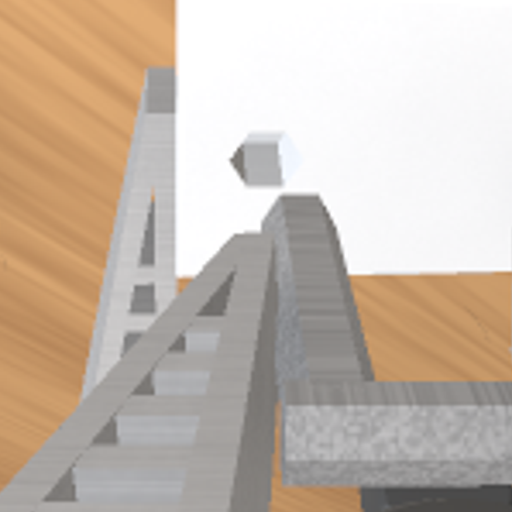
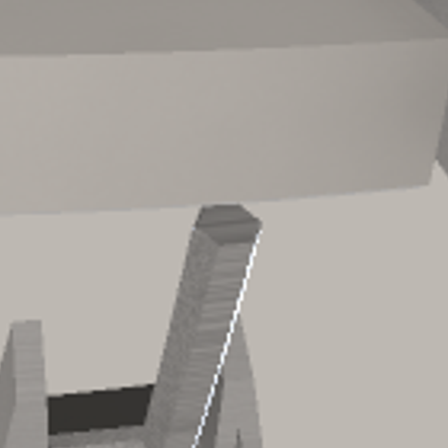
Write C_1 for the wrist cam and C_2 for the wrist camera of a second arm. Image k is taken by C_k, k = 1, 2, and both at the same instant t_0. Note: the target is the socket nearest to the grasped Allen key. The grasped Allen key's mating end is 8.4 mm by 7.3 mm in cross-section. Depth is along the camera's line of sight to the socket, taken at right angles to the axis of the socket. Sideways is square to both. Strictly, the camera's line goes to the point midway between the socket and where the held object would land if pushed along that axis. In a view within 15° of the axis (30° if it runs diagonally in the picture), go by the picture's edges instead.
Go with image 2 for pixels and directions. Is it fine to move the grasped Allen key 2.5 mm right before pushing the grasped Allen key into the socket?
Not yet. Swing the grasped Allen key's tail end 3.5° right and 15.1° towards the camera, pivoting on its tip. Then make that move, and slide it straight in.
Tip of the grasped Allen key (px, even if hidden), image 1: x=297, y=223
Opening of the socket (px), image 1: x=266, y=160
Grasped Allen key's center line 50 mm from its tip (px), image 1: x=339, y=451
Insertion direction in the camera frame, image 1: [-0.13, -0.51, 0.85]
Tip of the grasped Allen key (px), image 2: x=228, y=223
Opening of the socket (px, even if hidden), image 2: x=267, y=116
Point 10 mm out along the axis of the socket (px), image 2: x=255, y=197
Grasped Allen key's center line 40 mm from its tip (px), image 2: x=174, y=423
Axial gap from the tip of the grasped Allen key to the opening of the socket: 13.6 mm
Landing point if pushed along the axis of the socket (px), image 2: x=244, y=114
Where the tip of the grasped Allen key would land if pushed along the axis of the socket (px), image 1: x=287, y=156
